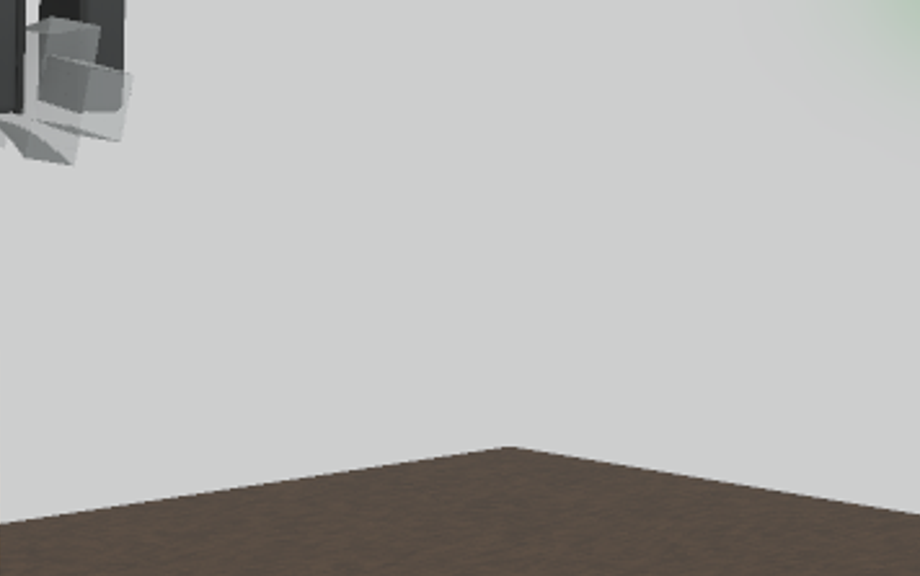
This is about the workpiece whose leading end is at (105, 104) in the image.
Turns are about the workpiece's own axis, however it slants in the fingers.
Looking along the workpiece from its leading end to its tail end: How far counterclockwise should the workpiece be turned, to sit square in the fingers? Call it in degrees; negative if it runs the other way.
+10

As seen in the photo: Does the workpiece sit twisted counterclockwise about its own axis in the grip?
no

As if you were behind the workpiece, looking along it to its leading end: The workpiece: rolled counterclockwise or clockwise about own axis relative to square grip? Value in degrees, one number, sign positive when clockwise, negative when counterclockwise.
-10
